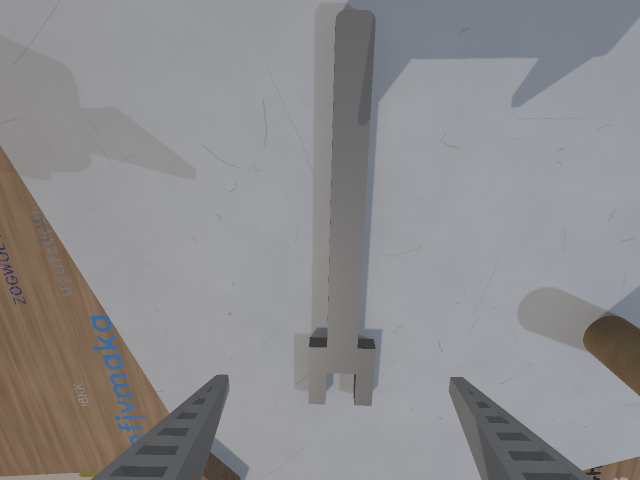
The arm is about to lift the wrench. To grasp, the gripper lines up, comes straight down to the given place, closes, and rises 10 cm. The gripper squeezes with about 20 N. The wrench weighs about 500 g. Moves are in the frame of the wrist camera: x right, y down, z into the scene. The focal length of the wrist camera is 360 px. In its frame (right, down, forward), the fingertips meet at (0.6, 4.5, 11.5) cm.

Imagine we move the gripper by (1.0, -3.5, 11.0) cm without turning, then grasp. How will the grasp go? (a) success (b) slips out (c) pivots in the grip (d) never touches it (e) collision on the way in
a

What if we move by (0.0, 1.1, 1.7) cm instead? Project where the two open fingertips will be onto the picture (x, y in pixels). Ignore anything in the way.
(240, 393) and (432, 395)

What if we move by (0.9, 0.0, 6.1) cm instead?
(279, 332) and (422, 333)
